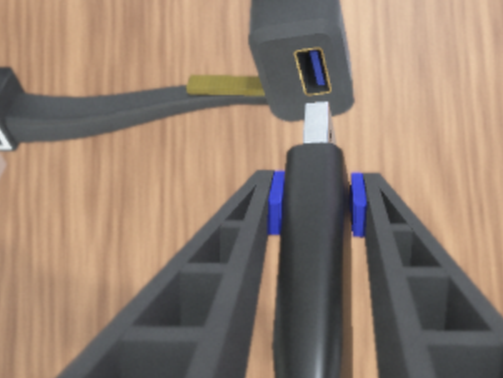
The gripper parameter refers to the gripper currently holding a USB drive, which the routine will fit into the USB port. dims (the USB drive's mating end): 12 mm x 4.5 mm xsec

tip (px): (321, 122)
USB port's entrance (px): (313, 72)
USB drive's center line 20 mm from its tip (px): (318, 209)
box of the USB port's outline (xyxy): [295, 48, 330, 94]
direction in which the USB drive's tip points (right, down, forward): [-0.01, -0.72, 0.69]
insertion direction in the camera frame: [-0.07, -0.72, 0.69]
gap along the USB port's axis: 13 mm
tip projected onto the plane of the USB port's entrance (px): (319, 74)

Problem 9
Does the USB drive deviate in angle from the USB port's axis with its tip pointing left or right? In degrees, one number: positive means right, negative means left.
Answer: +3

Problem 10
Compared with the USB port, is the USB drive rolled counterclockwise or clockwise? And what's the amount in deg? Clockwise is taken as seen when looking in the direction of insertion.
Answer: 1° clockwise

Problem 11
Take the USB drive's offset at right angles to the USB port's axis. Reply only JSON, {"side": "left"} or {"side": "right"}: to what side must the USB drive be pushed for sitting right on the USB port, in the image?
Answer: {"side": "left"}

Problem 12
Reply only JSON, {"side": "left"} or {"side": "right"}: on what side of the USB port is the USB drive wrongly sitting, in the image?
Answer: {"side": "right"}

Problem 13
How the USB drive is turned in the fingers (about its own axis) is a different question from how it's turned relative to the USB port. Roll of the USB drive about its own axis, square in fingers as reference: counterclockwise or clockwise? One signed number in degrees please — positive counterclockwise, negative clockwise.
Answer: +10

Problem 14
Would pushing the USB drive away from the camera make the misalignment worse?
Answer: Yes

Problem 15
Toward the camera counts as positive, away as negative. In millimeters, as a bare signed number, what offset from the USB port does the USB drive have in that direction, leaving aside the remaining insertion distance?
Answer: -1
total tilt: 3°
